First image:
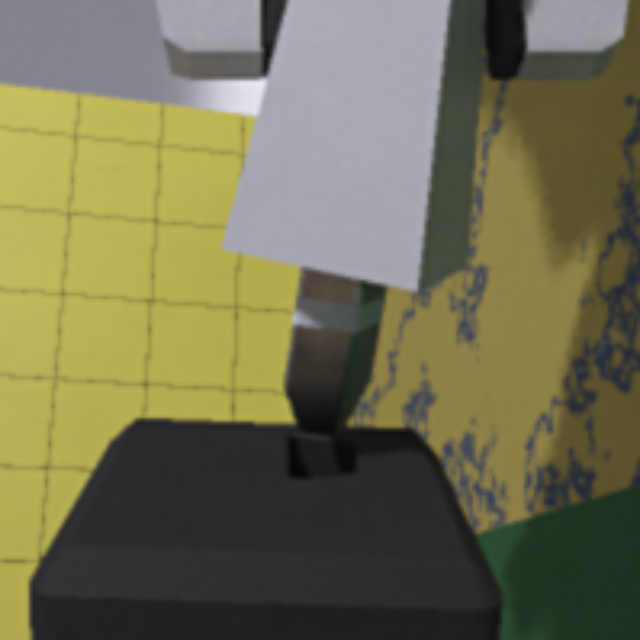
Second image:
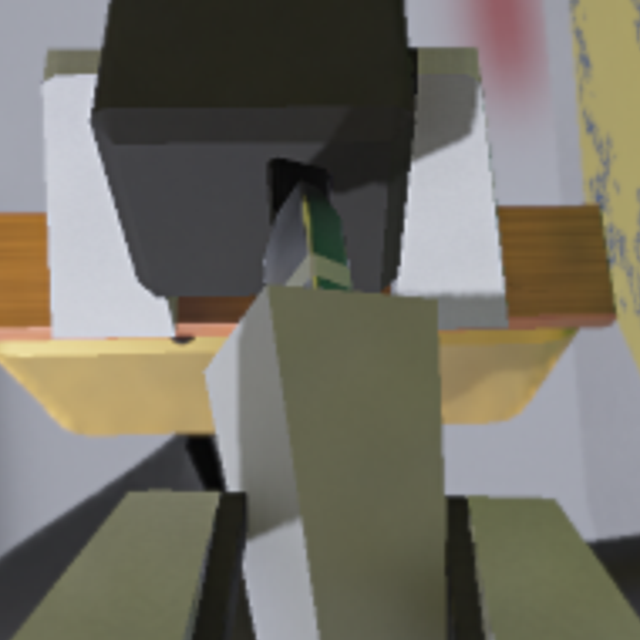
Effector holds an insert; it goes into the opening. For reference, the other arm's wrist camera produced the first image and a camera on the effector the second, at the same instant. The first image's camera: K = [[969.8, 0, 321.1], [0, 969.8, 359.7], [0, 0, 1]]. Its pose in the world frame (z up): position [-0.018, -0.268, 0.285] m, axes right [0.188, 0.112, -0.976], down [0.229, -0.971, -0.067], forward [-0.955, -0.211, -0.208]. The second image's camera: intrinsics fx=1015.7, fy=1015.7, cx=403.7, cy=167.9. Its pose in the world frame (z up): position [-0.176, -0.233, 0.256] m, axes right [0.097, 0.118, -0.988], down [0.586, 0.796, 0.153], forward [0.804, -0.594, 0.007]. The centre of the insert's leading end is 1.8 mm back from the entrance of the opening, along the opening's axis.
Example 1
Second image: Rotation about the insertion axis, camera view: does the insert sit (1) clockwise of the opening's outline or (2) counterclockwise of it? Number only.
1
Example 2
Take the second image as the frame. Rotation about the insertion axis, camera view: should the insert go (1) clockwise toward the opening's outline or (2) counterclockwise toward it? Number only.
2
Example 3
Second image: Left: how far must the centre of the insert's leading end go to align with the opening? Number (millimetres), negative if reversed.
0
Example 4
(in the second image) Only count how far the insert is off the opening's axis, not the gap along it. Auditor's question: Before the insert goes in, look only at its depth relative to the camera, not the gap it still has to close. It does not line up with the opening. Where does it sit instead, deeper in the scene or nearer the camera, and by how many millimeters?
Nearer the camera, 2 mm
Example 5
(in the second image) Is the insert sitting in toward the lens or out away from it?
in
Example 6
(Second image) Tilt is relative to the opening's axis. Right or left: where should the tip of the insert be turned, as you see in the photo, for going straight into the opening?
right
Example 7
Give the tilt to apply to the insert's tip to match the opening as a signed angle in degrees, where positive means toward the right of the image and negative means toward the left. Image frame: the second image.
+6°
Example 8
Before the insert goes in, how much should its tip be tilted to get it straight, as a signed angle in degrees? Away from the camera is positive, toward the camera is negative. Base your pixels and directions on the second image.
+2°
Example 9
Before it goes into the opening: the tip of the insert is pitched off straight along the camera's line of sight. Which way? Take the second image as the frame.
Toward the lens
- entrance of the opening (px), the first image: [323, 454]
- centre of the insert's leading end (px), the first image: [325, 426]
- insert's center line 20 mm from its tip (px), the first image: [363, 192]
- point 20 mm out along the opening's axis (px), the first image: [336, 214]
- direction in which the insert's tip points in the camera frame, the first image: [-0.15, 0.96, 0.25]
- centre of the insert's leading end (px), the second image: [301, 199]
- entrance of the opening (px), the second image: [300, 195]
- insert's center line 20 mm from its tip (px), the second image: [324, 393]
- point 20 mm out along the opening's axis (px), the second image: [300, 381]
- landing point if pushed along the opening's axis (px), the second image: [301, 184]
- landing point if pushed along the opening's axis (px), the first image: [324, 447]
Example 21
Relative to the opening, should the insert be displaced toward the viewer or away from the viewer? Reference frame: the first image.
Toward the viewer
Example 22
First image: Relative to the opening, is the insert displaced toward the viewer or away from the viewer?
Away from the viewer
